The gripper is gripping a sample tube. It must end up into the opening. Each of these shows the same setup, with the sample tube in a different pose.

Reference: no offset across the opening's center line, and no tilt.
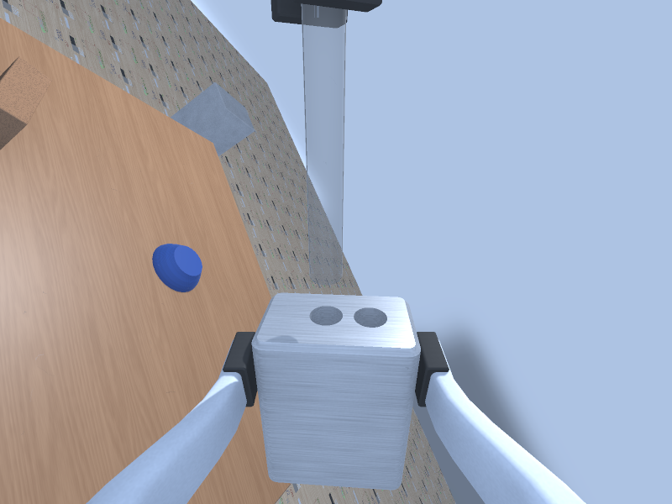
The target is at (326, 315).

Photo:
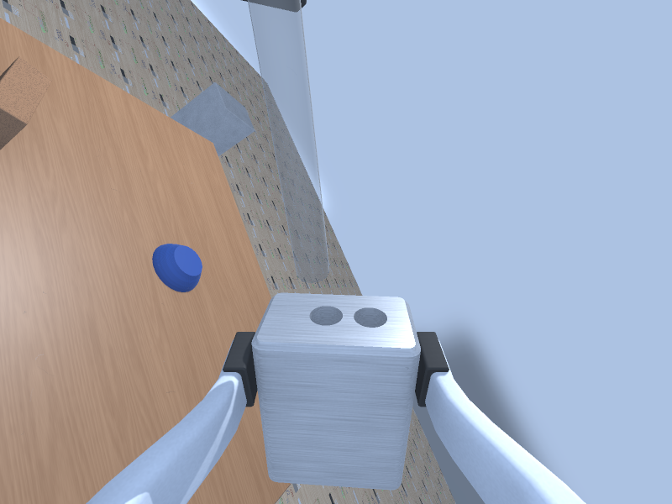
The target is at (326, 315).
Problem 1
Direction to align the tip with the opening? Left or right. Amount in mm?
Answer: right, 4.2 mm

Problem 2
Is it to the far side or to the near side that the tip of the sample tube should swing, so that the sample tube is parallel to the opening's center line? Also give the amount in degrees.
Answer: near side, 9°

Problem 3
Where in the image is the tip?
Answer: (313, 273)

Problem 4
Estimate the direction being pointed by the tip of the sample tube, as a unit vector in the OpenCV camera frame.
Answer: [0.08, 0.84, 0.54]

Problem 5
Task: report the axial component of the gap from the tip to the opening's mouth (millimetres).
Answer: 17.8 mm

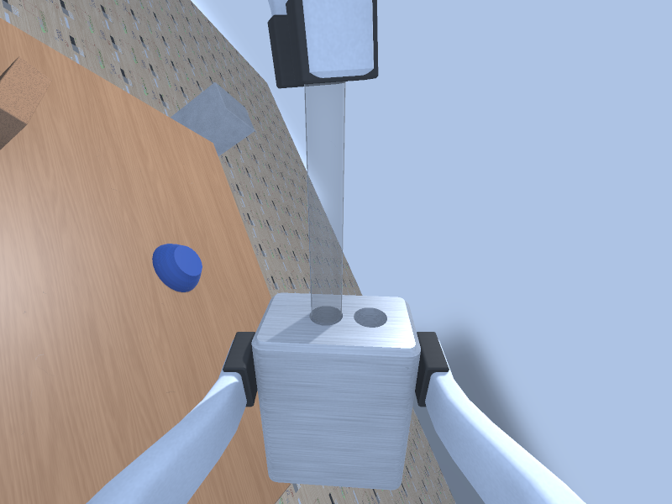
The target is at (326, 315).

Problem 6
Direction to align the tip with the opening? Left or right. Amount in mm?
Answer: left, 0.1 mm

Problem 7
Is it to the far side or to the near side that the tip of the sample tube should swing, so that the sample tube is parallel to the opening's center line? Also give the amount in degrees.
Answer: 0°

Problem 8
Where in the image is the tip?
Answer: (326, 314)

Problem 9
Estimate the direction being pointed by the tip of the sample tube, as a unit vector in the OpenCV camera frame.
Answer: [-0.01, 0.91, 0.41]

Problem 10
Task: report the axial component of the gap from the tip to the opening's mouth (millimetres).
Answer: 0.2 mm

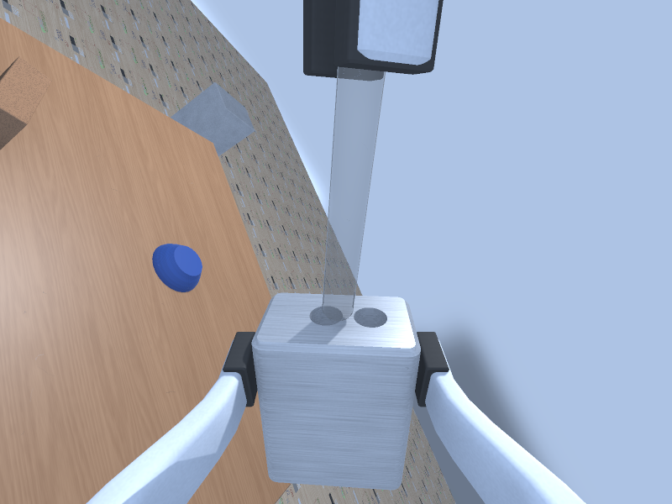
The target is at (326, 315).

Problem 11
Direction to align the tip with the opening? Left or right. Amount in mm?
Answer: left, 4.0 mm

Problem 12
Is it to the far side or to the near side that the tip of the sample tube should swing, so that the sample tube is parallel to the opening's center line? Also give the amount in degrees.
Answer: near side, 9°

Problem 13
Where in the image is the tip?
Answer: (337, 310)

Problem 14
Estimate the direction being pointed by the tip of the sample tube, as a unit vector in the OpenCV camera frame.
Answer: [-0.07, 0.83, 0.55]

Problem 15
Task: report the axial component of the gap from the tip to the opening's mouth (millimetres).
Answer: 2.4 mm

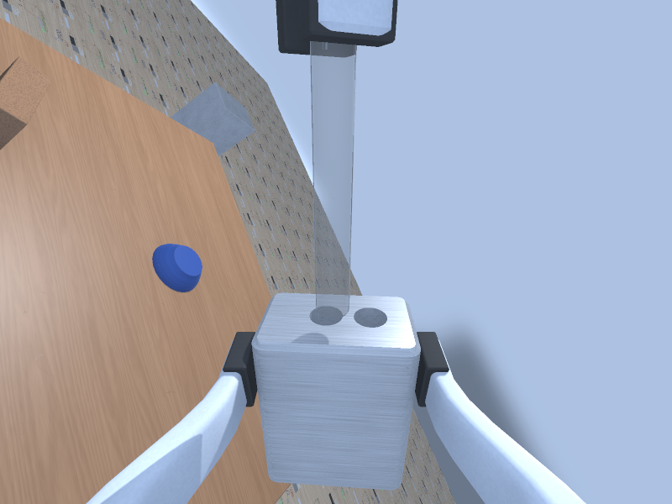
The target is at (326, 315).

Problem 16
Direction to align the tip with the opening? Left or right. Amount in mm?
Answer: left, 2.2 mm

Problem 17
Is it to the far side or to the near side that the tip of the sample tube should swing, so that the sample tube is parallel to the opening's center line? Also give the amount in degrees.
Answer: 0°

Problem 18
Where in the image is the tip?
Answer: (332, 310)

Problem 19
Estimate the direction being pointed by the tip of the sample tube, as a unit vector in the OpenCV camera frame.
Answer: [-0.01, 0.91, 0.41]

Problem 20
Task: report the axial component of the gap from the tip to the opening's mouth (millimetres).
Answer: 7.1 mm

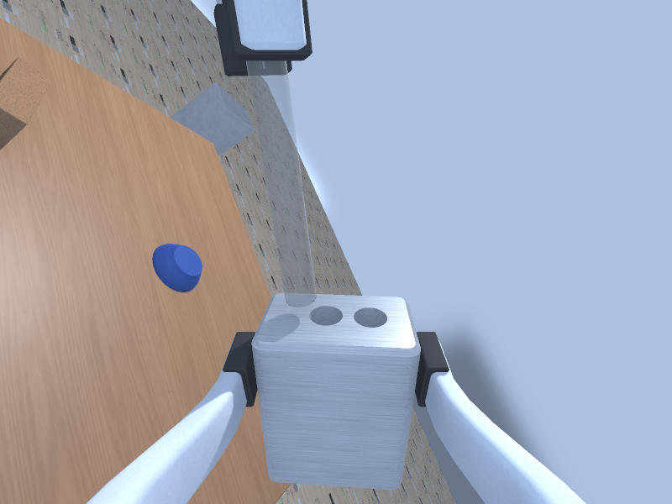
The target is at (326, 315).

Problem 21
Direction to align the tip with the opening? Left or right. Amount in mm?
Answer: right, 8.7 mm

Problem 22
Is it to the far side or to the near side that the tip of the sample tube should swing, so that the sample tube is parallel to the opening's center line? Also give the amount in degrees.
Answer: far side, 5°

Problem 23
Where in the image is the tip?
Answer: (301, 300)

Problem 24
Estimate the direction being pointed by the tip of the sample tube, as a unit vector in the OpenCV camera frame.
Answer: [0.09, 0.94, 0.34]

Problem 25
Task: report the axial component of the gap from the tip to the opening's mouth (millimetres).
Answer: 5.4 mm

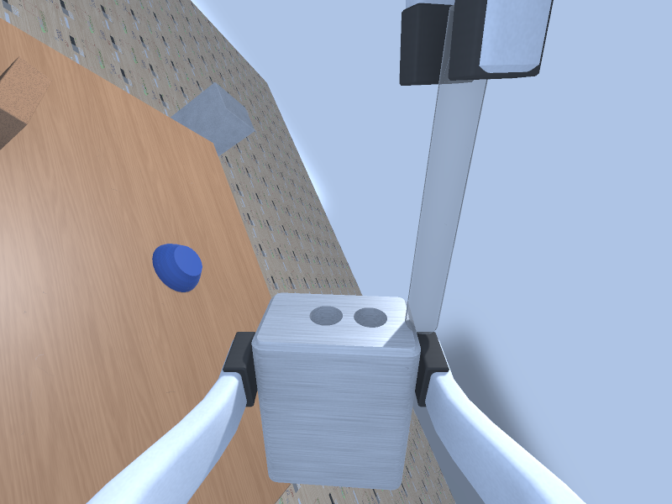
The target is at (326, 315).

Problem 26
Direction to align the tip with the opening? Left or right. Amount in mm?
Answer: left, 33.1 mm

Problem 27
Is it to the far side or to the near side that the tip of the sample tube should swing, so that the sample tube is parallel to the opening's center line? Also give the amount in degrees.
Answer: near side, 2°

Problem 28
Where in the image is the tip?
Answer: (420, 324)

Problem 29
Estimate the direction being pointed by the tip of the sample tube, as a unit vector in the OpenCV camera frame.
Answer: [-0.02, 0.90, 0.45]

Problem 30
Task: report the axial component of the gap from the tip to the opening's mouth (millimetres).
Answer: 0.4 mm

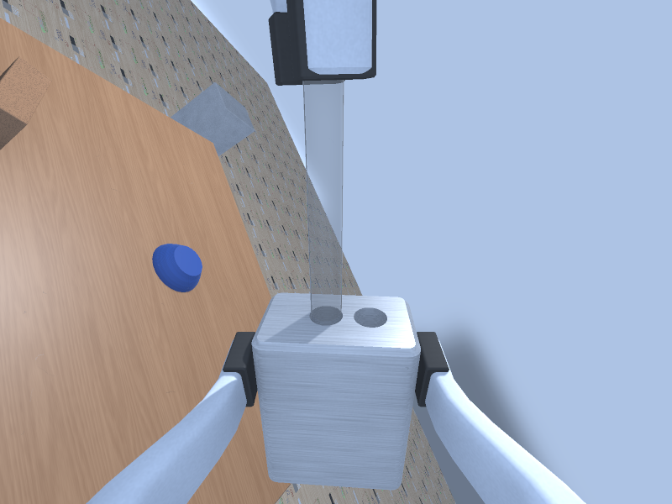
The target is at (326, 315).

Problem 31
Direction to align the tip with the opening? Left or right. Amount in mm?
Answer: left, 0.1 mm

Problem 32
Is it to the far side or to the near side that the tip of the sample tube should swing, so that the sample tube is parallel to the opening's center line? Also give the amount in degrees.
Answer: far side, 1°

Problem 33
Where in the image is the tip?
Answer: (326, 313)

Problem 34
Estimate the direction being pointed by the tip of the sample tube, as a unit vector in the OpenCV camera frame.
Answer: [0.00, 0.92, 0.40]

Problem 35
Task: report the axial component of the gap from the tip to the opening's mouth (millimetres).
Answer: 0.7 mm
